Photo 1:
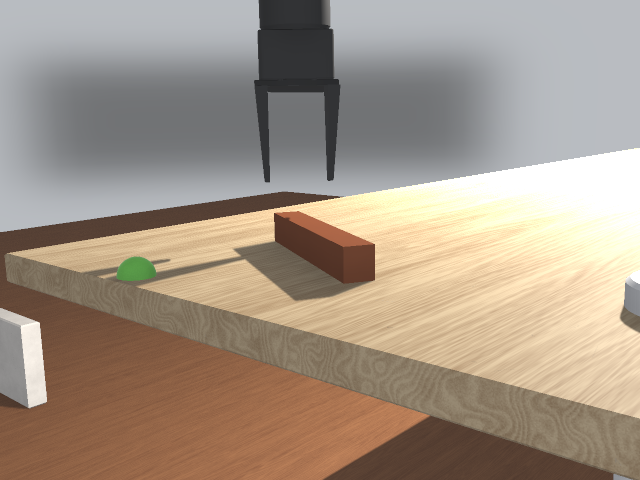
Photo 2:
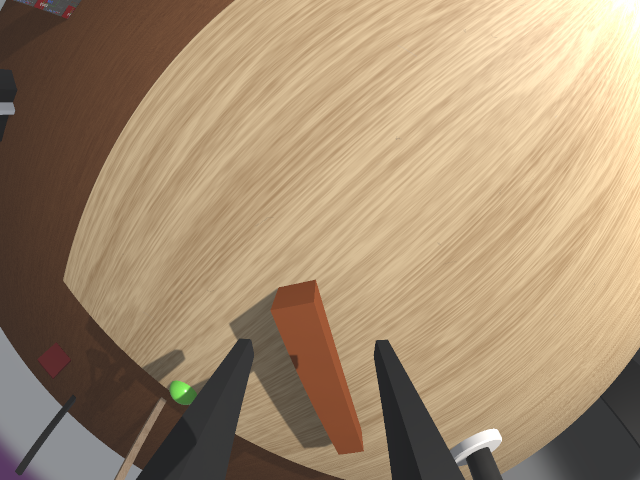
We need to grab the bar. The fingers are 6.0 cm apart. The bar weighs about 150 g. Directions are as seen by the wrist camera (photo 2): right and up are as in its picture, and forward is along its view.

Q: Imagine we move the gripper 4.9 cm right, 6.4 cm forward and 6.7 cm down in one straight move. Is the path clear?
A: No

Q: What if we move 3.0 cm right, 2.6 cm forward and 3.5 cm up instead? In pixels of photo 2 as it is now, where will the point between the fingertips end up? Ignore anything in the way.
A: (366, 271)

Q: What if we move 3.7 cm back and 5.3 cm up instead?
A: (308, 238)

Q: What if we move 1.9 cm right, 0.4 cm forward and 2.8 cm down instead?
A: (348, 390)

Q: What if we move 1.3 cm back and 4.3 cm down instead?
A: (313, 432)

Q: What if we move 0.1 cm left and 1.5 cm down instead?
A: (311, 374)

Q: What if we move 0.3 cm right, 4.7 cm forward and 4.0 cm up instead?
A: (319, 260)

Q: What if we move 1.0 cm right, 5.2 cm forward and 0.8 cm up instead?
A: (330, 307)
